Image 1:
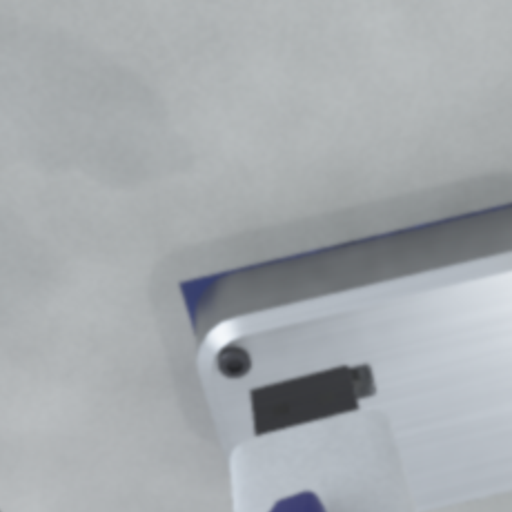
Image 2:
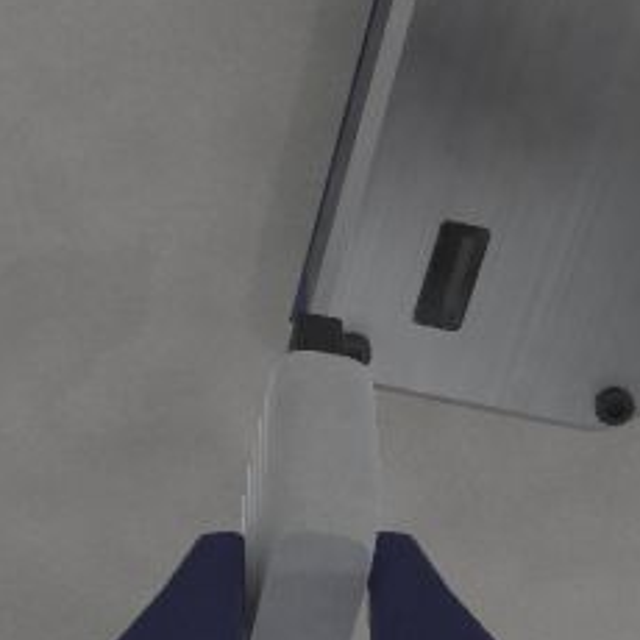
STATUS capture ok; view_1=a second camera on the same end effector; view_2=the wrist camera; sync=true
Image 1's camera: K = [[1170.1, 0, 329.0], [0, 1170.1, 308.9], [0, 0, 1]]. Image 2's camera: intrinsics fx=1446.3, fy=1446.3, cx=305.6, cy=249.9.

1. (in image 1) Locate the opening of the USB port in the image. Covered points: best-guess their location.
[328, 389]

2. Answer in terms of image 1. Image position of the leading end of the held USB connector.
[302, 390]

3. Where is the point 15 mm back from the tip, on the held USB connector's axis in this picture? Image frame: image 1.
[317, 470]

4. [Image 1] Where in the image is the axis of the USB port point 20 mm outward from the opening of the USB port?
[347, 479]

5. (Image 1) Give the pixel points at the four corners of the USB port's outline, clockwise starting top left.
[281, 385], [368, 365], [374, 393], [288, 413]

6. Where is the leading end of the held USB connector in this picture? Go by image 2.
[307, 367]

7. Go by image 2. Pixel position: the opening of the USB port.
[451, 276]

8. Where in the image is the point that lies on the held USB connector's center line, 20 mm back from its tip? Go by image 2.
[307, 489]

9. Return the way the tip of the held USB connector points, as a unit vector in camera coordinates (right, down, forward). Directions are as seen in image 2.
[0.00, -0.44, 0.90]

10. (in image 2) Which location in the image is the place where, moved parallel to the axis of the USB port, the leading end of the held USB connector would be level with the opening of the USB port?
[307, 268]

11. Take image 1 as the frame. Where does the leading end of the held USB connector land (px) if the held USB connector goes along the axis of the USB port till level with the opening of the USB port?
[286, 301]

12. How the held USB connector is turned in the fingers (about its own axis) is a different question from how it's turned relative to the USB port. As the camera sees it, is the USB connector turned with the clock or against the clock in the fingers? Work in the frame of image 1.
with

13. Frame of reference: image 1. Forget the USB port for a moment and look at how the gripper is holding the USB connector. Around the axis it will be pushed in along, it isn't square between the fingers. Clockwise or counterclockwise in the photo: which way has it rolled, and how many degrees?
clockwise, 12 degrees

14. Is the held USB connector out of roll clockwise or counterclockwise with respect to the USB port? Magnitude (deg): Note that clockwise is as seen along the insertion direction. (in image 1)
counterclockwise, 1°

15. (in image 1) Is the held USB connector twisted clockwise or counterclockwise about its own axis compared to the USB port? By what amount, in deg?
counterclockwise, 1°

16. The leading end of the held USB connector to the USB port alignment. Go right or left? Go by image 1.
right

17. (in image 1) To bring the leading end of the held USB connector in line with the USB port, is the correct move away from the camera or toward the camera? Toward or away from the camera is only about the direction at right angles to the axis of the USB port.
away

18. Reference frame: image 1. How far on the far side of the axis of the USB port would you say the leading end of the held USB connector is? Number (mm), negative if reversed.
-15.5

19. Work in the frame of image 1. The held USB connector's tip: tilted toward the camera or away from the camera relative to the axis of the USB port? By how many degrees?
0°

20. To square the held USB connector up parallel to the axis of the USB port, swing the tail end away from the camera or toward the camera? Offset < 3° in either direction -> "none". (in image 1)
none
